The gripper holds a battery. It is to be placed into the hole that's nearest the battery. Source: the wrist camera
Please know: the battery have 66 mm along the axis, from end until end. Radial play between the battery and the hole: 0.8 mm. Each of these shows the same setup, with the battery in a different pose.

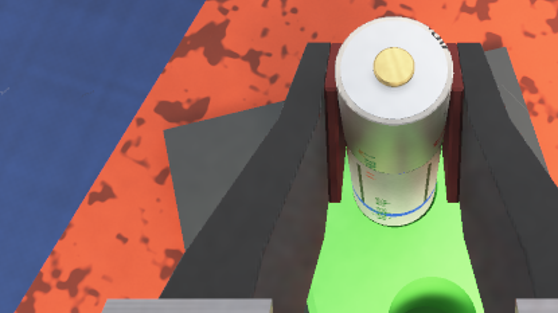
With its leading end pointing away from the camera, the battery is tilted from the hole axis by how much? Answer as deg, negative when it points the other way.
0
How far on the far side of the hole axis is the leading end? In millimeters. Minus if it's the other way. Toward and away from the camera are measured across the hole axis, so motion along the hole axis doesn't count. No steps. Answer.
-3
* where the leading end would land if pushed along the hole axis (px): [393, 197]
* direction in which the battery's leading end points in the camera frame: [0.00, 0.36, 0.93]

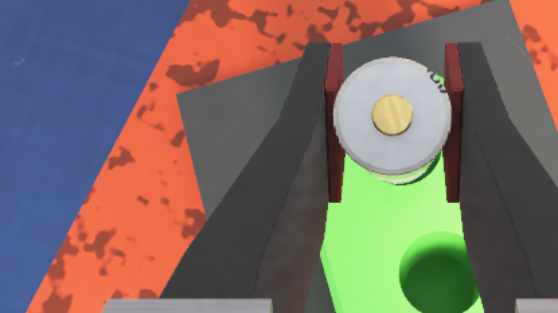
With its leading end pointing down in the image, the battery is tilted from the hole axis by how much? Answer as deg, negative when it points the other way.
-10
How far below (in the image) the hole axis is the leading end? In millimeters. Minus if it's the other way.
3
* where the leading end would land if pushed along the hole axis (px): [397, 156]
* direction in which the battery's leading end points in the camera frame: [0.01, 0.10, 0.99]

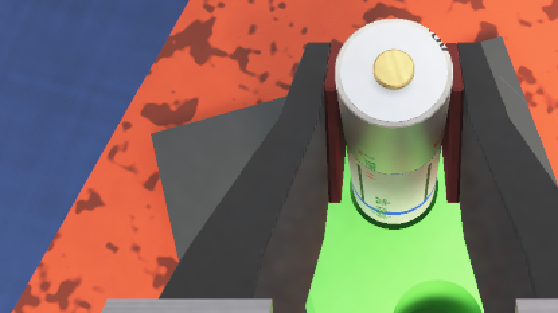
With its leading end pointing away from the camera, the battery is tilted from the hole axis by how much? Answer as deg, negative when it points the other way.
0
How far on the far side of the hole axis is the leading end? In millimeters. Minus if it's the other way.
0
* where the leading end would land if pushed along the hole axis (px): [393, 186]
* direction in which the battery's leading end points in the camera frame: [0.00, 0.34, 0.94]

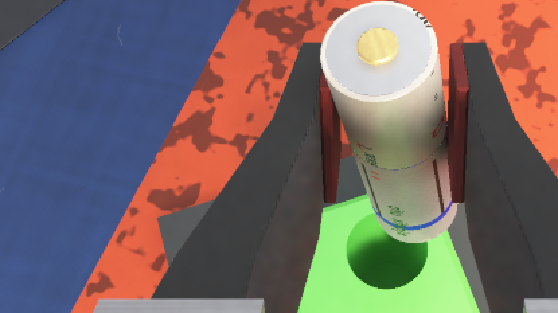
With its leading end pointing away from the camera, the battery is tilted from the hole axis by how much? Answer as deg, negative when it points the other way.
-1
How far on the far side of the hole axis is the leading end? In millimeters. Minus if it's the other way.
2
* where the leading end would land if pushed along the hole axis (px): [414, 240]
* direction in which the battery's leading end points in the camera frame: [0.11, 0.46, 0.88]

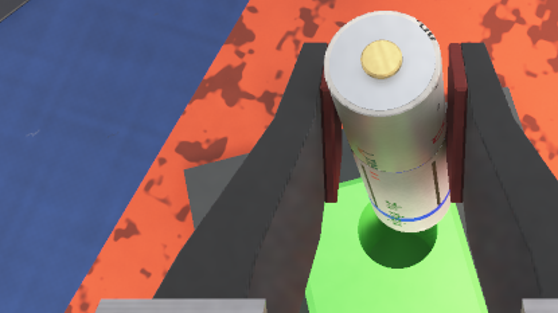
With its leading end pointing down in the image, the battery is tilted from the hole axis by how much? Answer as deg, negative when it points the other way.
2
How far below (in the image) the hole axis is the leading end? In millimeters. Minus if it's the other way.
-2
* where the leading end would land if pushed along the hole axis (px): [412, 222]
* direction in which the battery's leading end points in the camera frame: [0.09, 0.40, 0.91]

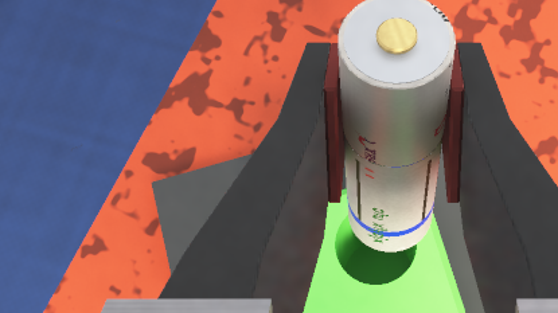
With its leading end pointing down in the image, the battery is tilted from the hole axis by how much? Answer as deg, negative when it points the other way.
11
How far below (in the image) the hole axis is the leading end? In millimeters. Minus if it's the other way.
-2
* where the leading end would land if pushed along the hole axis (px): [390, 236]
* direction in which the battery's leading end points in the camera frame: [-0.02, 0.52, 0.86]

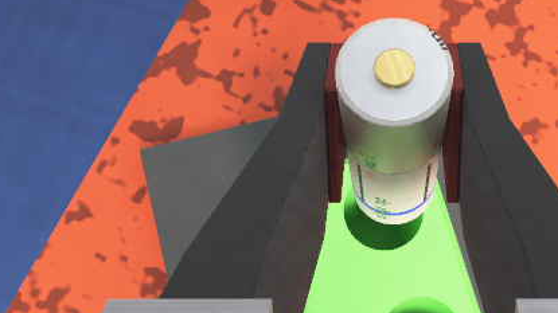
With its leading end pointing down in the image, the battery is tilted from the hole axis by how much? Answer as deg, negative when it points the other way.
0
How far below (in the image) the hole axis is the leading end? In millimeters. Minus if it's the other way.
0
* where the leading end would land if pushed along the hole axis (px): [383, 210]
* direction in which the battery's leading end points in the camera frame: [0.00, 0.35, 0.94]
